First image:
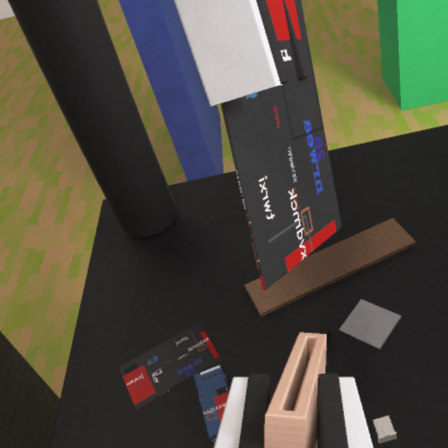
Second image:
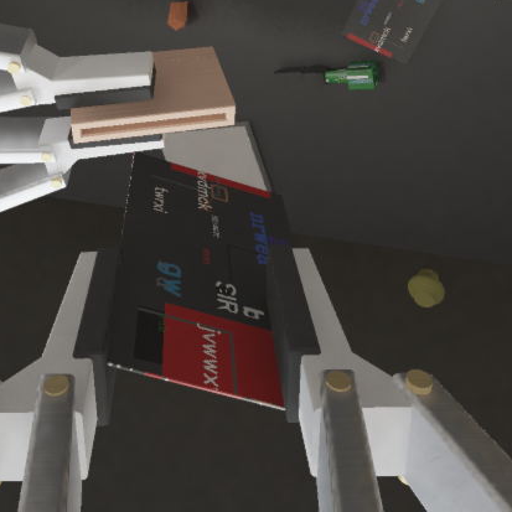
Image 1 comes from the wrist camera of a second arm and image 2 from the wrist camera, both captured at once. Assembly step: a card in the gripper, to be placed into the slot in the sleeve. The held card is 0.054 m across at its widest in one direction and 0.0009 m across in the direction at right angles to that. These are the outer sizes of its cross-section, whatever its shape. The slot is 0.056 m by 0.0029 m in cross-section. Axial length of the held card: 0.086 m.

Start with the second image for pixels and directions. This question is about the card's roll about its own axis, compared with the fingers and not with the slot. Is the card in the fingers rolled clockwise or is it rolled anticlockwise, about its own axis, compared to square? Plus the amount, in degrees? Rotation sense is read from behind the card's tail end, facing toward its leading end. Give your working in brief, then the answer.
Across its leading end, its midline runs from [138, 153] to [277, 195]
Square in the fingers, that would run from [134, 175] to [283, 173]
So it's rolled about 21° clockwise
Final answer: clockwise, 21°
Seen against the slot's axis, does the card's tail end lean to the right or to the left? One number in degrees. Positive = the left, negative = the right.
7
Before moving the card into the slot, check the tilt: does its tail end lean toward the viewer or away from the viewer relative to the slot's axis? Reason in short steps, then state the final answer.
Leading end at [209, 174]
50 mm back along its center line: [215, 276]
If it were straight, that would be at [245, 299]
The difference has a component of 24.8 px toward the viewer
At about 2.2 px/mm, that's 24.8 / 2.2 = 11.3 mm
Its tail end leans asin(11.3 / 50) = 13° that way, so its leading end points away from the viewer
Final answer: toward
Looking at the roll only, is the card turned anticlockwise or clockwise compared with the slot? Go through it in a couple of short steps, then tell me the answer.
Across its leading end, its midline runs from [138, 153] to [277, 195]
Matched to the slot, that would run from [134, 175] to [283, 173]
So it's rolled about 21° clockwise
Final answer: clockwise
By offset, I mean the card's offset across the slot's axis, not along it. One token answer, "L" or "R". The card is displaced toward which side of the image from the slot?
R
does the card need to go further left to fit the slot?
yes
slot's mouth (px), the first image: [301, 366]
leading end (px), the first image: [307, 254]
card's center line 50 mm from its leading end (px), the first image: [275, 94]
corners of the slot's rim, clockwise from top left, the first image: [307, 335], [315, 336], [293, 409], [281, 408]
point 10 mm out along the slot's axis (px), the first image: [302, 333]
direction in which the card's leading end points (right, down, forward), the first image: [0.19, 0.95, 0.26]
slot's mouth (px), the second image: [155, 124]
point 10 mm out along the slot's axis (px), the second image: [159, 141]
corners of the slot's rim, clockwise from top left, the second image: [81, 130], [227, 113], [226, 119], [82, 136]
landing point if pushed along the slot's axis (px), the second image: [192, 118]
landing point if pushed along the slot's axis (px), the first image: [304, 349]
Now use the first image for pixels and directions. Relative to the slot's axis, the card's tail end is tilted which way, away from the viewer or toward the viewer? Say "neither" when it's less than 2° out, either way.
toward
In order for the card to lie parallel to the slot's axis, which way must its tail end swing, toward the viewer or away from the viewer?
away
